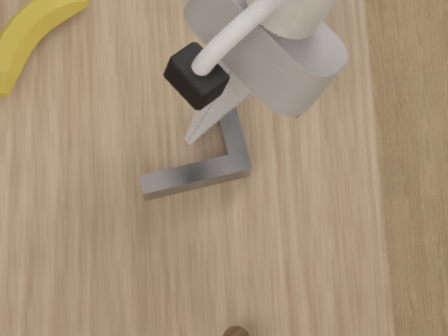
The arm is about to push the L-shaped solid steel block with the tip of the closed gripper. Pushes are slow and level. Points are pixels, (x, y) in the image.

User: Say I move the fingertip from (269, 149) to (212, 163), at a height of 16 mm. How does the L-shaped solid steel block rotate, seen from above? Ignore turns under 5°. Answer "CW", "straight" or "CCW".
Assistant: CW
